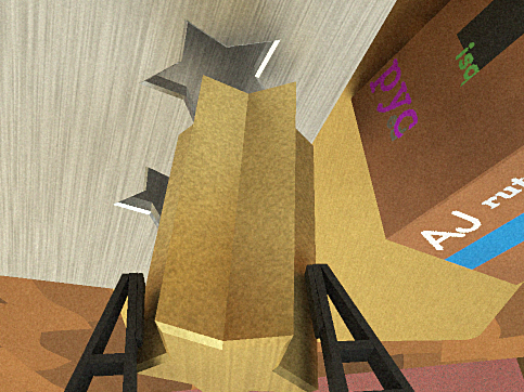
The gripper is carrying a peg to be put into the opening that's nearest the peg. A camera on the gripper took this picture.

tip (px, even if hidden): (246, 121)
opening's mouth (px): (215, 80)
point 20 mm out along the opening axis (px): (216, 125)
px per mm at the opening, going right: 3.2
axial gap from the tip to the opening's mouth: 13 mm
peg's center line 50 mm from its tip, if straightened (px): (256, 267)
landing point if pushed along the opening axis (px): (244, 91)
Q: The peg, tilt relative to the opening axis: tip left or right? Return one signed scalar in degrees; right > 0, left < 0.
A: 7
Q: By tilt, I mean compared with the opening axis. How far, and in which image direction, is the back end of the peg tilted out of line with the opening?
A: 7° to the left
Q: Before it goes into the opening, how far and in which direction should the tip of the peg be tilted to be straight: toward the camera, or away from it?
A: 2° toward the camera
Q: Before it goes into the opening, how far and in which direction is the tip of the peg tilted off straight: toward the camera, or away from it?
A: 2° away from the camera
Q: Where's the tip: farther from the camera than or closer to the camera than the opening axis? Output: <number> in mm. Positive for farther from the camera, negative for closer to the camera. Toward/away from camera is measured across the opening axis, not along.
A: 5
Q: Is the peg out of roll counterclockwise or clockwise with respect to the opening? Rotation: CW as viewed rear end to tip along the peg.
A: counterclockwise
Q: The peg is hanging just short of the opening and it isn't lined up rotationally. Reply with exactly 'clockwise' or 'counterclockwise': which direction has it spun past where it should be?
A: counterclockwise
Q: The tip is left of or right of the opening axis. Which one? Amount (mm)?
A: right, 9 mm
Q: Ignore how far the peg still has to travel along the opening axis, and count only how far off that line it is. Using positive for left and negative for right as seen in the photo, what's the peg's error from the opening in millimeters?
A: -9 mm
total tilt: 7°
